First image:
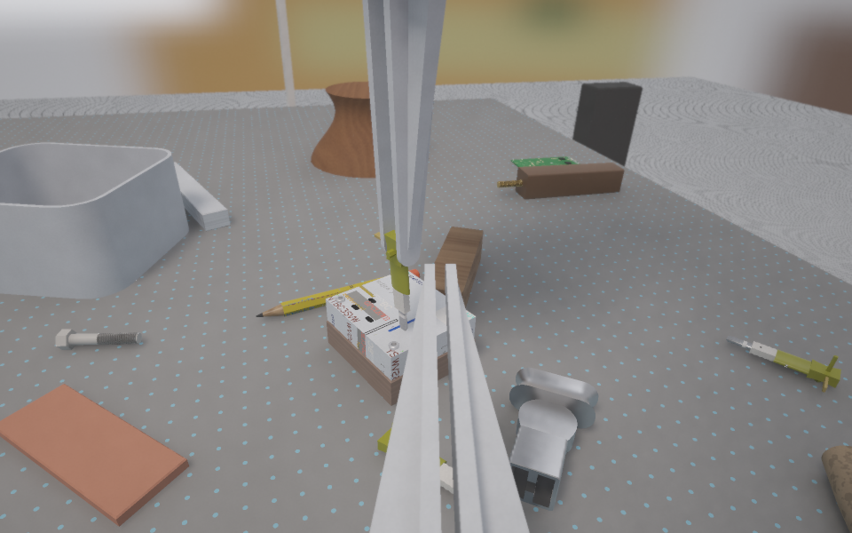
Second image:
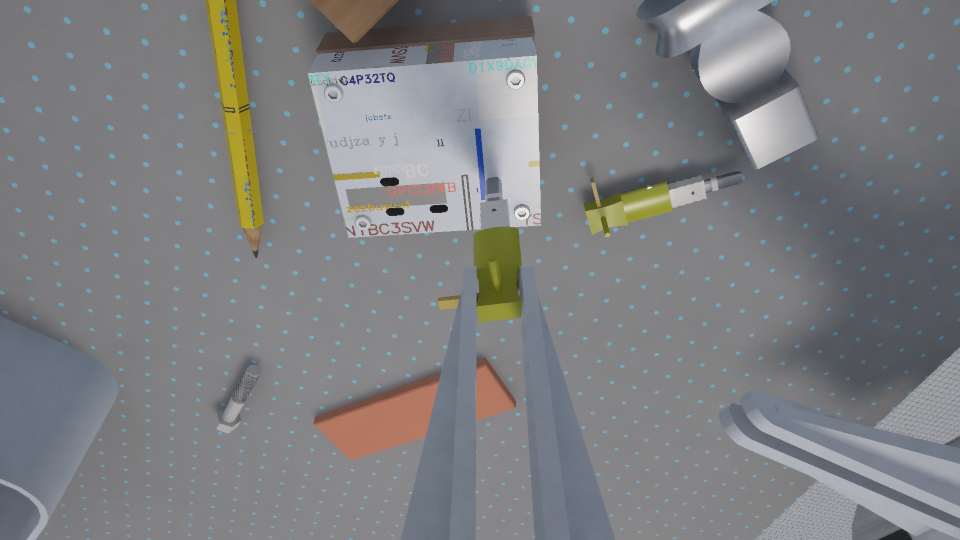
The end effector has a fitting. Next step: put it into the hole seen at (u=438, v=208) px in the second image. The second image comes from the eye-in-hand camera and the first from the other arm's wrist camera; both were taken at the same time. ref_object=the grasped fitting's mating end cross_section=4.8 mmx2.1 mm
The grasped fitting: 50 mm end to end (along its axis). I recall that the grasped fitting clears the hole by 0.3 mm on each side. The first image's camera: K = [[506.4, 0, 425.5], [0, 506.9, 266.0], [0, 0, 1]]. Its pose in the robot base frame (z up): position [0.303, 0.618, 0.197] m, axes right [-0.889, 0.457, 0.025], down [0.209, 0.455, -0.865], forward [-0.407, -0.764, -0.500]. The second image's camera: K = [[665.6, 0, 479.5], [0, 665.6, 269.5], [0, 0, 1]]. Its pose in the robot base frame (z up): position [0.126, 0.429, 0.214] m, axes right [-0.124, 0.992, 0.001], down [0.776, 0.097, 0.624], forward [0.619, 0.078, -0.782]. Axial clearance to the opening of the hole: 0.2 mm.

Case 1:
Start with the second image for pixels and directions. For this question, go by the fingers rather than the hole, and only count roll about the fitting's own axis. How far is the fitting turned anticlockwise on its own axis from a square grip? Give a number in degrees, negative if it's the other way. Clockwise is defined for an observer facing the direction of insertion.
8

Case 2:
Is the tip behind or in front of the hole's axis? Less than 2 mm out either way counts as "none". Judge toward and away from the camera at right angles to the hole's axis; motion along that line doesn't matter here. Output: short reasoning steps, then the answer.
The second image: tip at (492, 179), hole at (438, 208)
The first image: tip at (403, 328), hole at (369, 319)
Let g be the gap along the axis, d the offset away from the second image's camera, and s the offset to the right in the second image
s ≈ 15.1 mm
In the second image it looks -9.5 mm out along the axis: 0.55 g + 0.83 d - 0.06 s = -9.5
In the first image it looks -5.2 mm out along the axis: 0.81 g - 0.25 d - 0.53 s = -5.2
Solving: g = 0.2 mm, d = -10.5 mm
Final answer: in front

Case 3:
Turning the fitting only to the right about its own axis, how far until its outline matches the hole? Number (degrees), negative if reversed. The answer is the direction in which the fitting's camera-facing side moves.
4

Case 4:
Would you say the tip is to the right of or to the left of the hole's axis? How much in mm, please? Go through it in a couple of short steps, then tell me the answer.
Tip at (492, 179), hole at (438, 208)
Gap along the axis ≈ 0.2 mm
Pushed straight in, it lands at (492, 179)
Its miss has a component of 53.1 px to the right
Scale that way ≈ 3.51 px/mm
Offset = 53.1 / 3.51 = 15.1 mm
Final answer: right, 15.1 mm

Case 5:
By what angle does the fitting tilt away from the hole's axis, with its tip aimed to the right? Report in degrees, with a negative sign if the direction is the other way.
-1

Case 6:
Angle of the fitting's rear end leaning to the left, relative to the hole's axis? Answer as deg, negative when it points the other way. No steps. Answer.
-1

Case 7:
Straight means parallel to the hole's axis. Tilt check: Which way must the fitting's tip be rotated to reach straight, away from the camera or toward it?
The tip must be rotated 5° away from the camera.
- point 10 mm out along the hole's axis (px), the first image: (368, 302)
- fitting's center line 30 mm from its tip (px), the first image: (399, 276)
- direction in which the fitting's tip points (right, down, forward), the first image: [0.04, 0.83, 0.55]
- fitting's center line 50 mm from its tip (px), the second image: (500, 310)
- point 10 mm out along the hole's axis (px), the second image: (437, 228)
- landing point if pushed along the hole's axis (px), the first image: (403, 329)

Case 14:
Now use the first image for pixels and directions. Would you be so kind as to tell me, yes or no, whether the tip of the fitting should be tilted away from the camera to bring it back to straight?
No
